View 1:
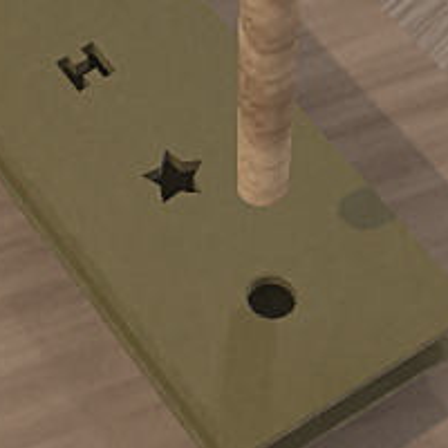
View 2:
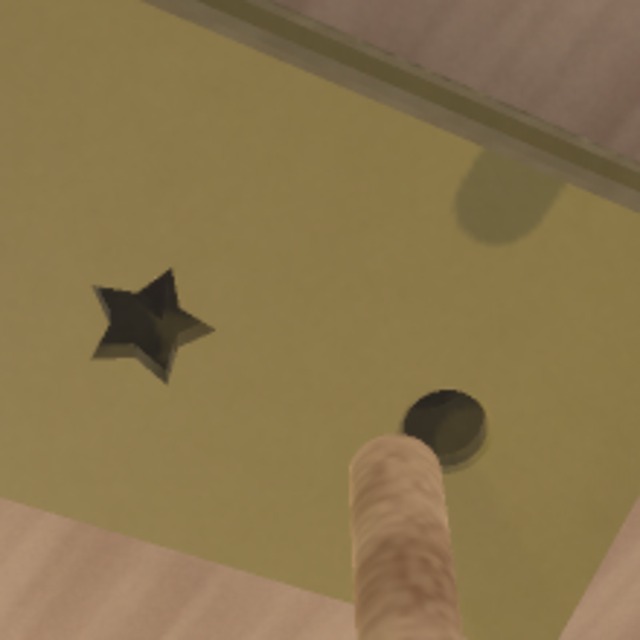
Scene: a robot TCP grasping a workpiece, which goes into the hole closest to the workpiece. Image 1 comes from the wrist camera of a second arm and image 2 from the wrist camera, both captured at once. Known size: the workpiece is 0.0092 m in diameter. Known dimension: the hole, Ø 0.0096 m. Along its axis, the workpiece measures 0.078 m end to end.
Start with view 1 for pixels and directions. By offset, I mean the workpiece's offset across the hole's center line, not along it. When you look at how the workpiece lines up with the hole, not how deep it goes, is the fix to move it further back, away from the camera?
No

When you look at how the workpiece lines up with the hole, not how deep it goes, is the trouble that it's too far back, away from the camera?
Yes

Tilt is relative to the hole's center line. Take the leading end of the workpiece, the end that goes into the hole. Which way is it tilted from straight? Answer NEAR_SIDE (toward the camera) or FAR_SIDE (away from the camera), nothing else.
NEAR_SIDE

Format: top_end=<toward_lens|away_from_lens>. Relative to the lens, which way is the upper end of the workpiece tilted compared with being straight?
top_end=away_from_lens

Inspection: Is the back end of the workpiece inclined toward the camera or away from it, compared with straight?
The back end is inclined 3.9° away from the camera.

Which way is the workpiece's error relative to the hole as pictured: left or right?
Left

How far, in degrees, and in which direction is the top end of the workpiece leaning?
3.8° to the left
